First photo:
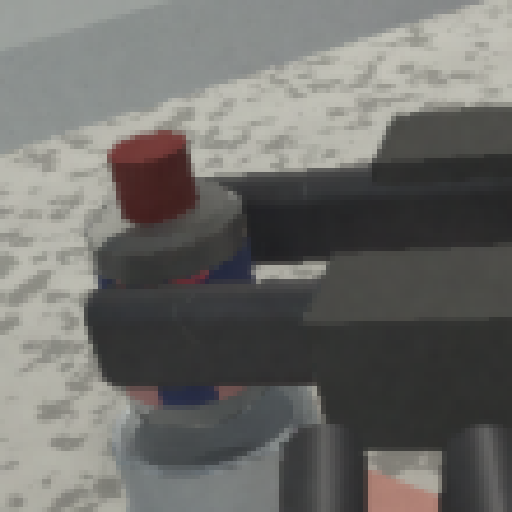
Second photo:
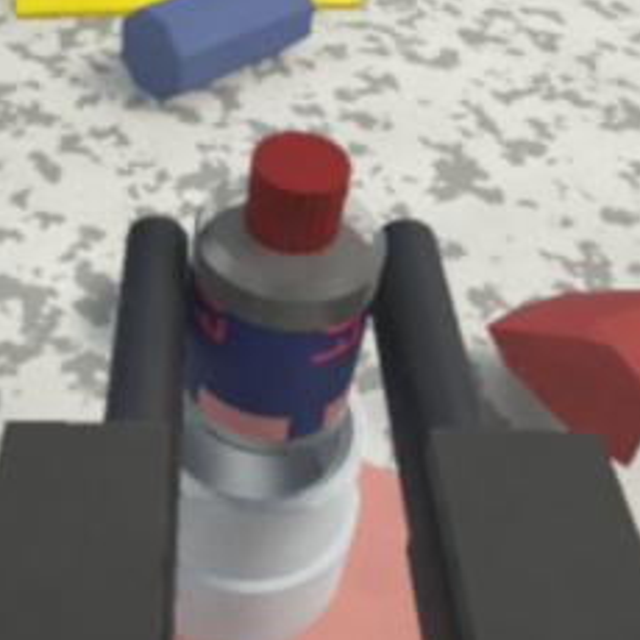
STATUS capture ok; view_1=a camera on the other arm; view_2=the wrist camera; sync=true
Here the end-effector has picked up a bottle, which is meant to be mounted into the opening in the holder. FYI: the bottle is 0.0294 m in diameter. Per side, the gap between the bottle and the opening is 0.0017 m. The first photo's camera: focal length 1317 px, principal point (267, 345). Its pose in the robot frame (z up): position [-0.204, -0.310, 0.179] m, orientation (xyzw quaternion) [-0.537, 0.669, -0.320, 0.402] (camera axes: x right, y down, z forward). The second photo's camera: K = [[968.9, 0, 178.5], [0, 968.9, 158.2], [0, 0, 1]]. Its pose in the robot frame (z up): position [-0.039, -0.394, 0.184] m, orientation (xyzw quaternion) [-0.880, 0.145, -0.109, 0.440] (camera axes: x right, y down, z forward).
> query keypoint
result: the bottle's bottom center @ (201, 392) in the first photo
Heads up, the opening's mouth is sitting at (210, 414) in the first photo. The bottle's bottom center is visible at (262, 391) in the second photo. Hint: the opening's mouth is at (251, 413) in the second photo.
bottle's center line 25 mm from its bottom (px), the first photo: (177, 281)
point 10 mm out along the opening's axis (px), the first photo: (199, 371)
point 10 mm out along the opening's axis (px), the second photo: (257, 375)
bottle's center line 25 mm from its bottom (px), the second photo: (279, 293)
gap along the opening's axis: 4.3 mm
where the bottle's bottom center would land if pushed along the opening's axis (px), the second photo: (259, 407)
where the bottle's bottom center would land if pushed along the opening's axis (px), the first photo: (206, 410)

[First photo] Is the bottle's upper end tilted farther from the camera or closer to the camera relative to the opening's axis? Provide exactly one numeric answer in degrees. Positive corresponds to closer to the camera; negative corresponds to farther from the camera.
1

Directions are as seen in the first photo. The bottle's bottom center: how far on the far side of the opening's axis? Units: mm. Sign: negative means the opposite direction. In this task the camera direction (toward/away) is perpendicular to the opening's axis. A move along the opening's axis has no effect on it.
2.0

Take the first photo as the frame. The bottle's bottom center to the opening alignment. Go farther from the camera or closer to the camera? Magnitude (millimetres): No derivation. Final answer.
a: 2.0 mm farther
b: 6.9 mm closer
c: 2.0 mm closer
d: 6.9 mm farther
c

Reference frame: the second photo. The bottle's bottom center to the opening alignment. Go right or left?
left

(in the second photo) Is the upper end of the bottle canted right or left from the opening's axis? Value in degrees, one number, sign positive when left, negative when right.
0
